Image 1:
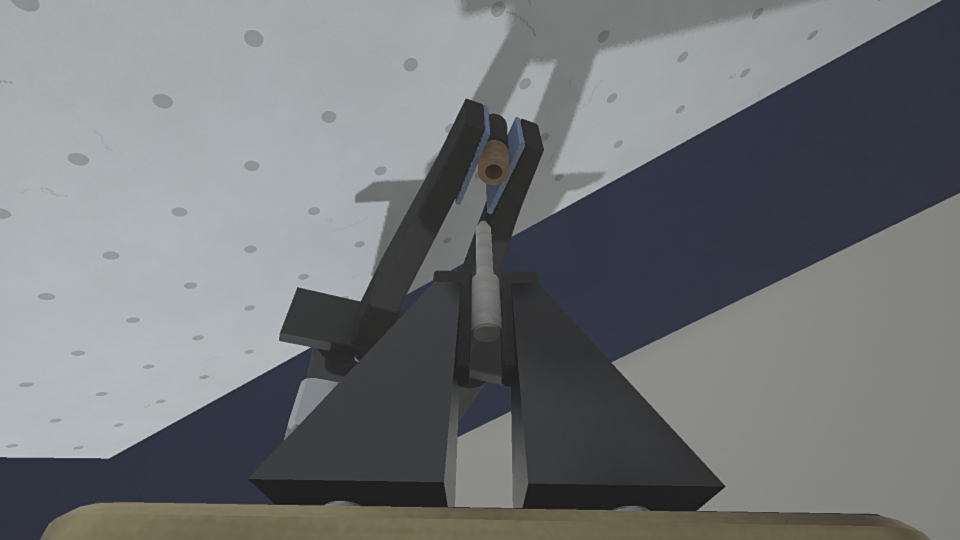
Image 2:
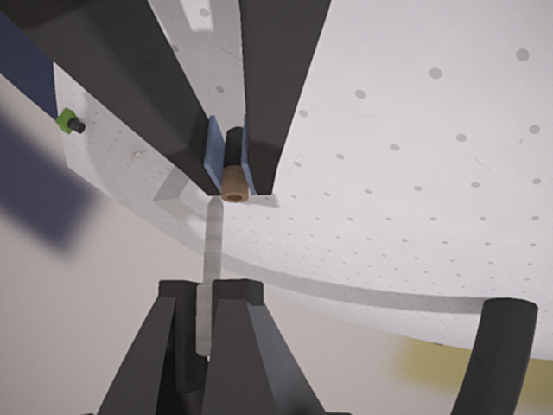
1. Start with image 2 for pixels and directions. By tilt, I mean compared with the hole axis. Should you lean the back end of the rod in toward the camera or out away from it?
toward
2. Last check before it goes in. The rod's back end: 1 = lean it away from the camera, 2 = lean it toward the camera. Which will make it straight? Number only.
2
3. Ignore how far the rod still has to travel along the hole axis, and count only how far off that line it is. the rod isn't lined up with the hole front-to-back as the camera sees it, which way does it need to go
back, away from the camera
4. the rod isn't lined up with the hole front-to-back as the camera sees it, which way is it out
forward, toward the camera
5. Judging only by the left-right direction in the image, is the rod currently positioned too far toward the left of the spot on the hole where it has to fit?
Yes
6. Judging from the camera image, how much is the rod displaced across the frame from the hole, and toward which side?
5 mm toward the left
